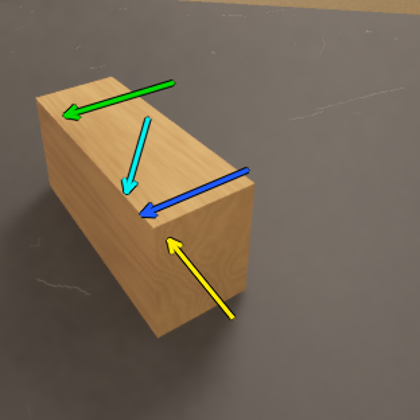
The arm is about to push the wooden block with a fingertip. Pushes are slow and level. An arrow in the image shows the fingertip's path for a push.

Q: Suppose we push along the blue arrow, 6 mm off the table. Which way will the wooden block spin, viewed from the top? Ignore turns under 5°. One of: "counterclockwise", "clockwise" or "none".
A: none
